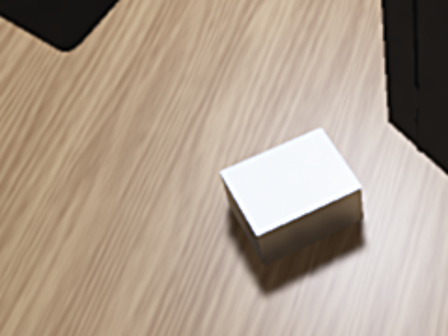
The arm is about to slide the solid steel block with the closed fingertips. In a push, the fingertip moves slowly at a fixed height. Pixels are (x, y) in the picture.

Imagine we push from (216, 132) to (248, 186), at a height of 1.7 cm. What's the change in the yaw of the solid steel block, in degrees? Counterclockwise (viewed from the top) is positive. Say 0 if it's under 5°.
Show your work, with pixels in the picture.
In the picture, it goes mostly down.
The center of mass is at (293, 195). Projected to the push's height, it's at (291, 187).
The push's line passes left of the center of mass.
Pushing down, left of the center of mass, turns it counterclockwise.
Answer: 31
